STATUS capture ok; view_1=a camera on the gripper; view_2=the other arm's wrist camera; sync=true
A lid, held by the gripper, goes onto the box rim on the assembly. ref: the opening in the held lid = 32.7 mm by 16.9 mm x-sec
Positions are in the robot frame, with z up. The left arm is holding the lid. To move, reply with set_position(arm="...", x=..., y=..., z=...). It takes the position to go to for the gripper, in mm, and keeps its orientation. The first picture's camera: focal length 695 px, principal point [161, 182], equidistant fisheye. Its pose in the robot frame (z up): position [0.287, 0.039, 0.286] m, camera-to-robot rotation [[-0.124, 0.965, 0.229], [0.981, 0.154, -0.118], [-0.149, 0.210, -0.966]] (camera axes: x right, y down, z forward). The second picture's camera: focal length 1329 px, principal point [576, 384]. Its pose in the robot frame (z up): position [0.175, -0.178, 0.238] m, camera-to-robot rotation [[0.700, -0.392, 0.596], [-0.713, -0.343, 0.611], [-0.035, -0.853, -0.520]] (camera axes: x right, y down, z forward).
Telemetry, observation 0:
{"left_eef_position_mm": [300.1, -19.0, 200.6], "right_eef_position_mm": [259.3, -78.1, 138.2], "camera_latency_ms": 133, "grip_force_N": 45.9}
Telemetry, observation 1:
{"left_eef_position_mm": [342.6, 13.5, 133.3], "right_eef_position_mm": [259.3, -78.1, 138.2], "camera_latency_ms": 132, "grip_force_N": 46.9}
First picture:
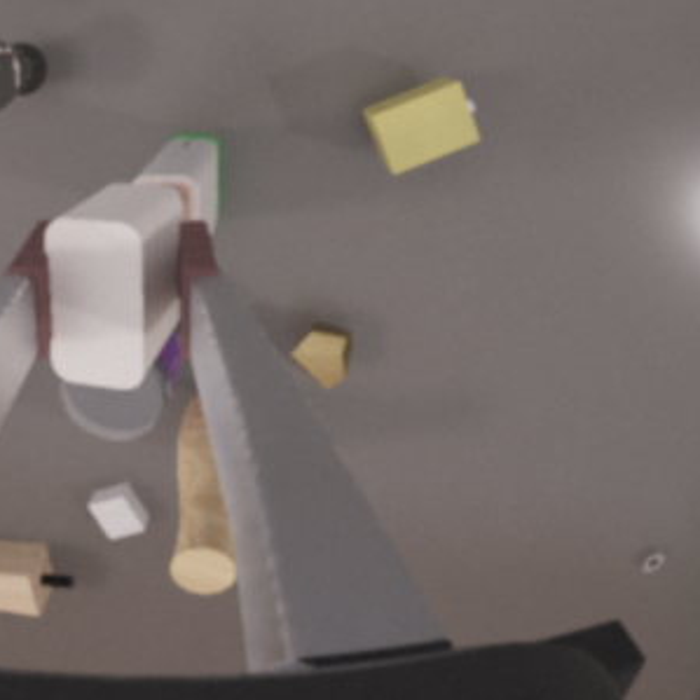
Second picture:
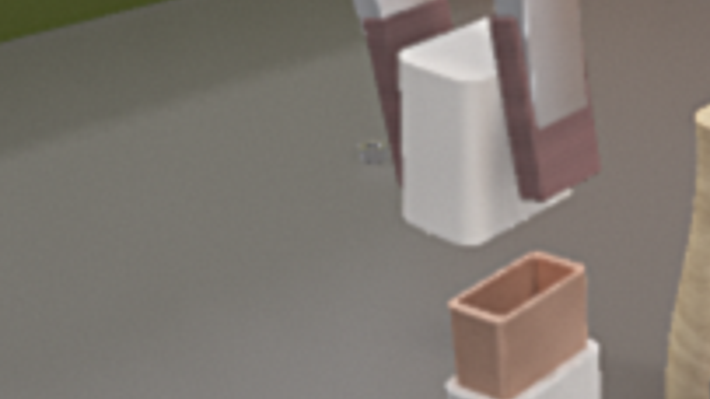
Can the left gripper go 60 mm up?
set_position(arm="left", x=342.6, y=13.5, z=193.3)
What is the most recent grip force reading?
46.9 N
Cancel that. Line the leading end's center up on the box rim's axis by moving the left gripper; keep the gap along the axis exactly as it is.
set_position(arm="left", x=349.5, y=14.0, z=133.3)
